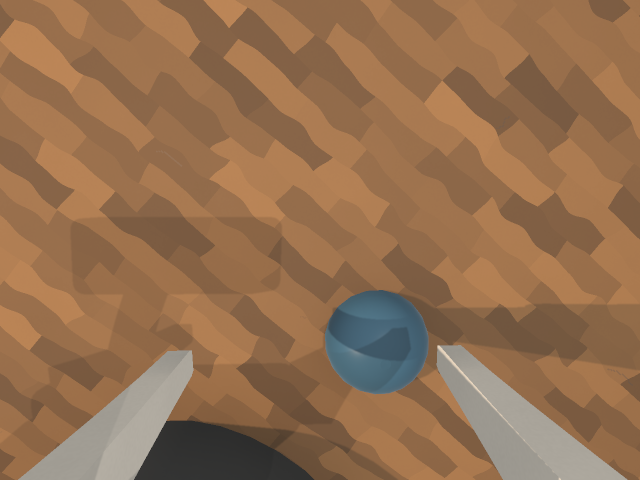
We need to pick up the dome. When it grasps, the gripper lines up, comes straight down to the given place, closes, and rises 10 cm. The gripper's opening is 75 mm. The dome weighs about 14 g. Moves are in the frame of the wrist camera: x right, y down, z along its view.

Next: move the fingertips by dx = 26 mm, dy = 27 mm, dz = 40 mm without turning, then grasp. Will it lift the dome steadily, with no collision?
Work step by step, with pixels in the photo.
Open fingertips: [289, 393] and [468, 389]
Their height above the table: 10 mm
Way in: clear.
The fingers overlap it by 7 mm from their tips.
They meet a corner or a slope.
That's too steep for friction to hold.
Answer: No

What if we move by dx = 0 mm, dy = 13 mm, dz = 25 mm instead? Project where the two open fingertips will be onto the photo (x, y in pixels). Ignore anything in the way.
[216, 372] and [415, 368]

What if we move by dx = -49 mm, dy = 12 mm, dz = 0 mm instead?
[31, 401] and [277, 395]

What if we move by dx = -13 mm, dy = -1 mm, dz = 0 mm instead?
[150, 358] and [395, 353]
